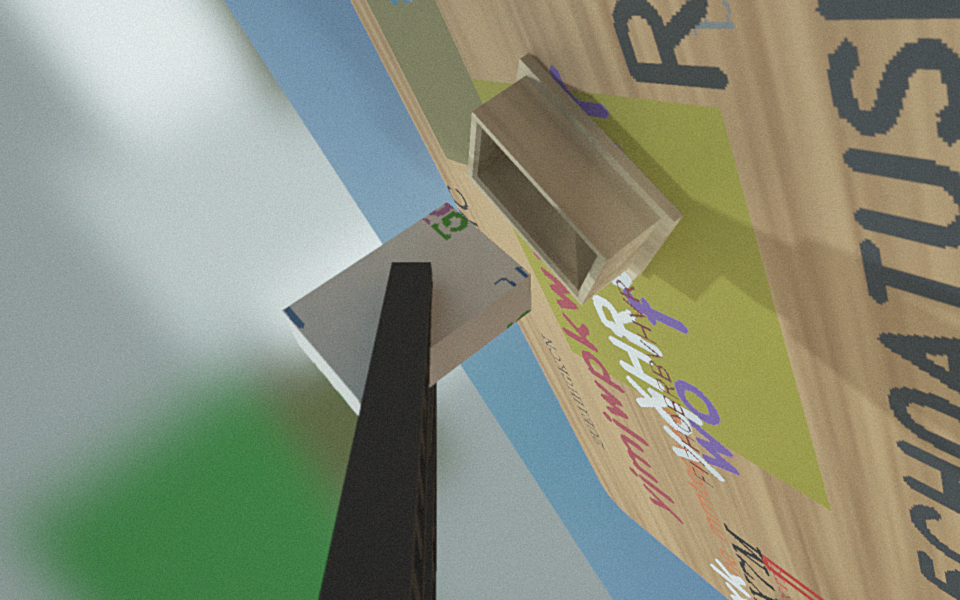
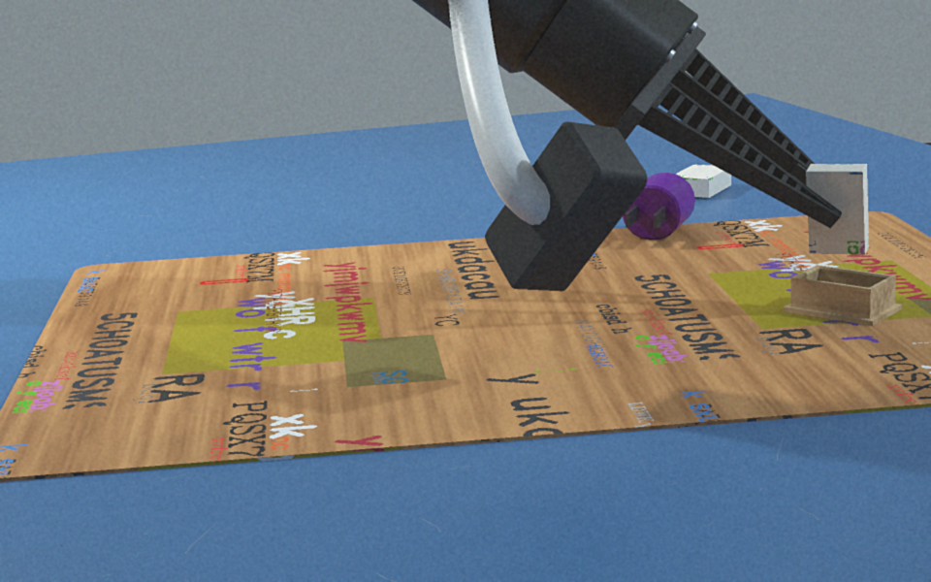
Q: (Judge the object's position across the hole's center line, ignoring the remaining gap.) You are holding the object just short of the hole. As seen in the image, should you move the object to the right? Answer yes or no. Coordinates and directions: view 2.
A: Yes
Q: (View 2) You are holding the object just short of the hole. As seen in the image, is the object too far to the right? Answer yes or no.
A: No
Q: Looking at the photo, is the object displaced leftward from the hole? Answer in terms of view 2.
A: Yes
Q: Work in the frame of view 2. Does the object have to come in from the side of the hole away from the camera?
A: Yes
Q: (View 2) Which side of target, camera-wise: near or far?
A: Far.
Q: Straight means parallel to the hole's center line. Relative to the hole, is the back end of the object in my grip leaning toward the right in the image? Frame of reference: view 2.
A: No
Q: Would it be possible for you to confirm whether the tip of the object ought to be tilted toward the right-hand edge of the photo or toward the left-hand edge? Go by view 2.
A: It ought to be tilted toward the left-hand edge.
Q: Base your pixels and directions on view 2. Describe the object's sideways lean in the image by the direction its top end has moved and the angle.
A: Left, 3°
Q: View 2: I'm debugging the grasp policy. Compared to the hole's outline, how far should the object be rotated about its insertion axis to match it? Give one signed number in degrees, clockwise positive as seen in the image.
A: 17°
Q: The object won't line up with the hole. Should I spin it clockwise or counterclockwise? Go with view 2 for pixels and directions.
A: Spin it 17° clockwise.
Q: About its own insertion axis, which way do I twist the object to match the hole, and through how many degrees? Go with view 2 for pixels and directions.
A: Clockwise, through 17 degrees.
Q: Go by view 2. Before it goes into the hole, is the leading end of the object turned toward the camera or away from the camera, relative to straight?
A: away
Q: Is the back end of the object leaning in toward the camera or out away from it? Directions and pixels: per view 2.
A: toward
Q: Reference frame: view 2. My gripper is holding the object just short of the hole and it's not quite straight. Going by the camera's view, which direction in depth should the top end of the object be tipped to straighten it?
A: Away from the camera
